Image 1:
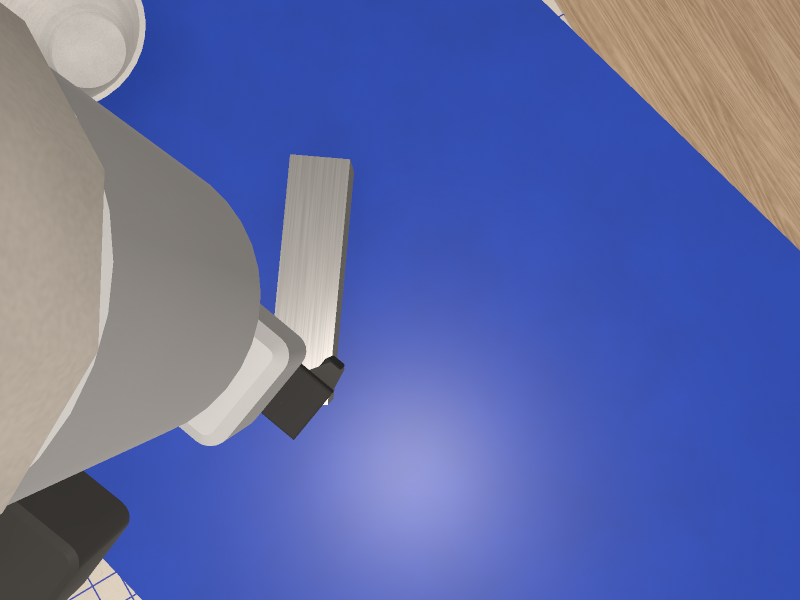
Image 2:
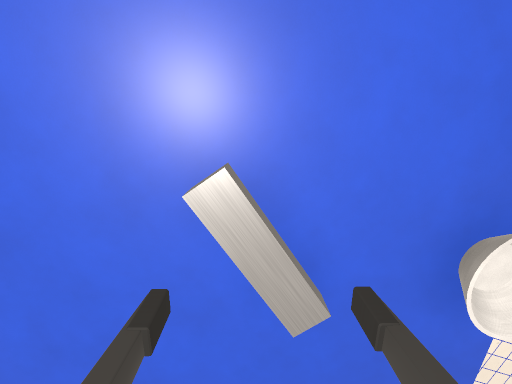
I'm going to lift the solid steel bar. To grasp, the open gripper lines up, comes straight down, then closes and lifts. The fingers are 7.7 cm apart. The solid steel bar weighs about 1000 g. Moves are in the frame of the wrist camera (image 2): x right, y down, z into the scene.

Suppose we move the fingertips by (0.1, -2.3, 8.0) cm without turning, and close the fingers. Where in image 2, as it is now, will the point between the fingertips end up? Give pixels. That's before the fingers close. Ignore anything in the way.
(261, 220)

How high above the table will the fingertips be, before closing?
1.1 cm

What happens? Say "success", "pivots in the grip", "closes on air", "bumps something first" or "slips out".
bumps something first
